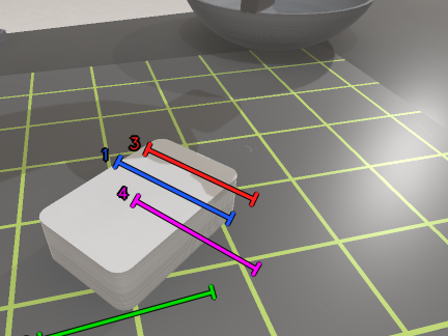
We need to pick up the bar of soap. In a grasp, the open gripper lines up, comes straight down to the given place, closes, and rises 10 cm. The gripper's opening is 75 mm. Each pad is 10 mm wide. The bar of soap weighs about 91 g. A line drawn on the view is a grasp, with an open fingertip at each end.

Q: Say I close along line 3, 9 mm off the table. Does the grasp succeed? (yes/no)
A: no
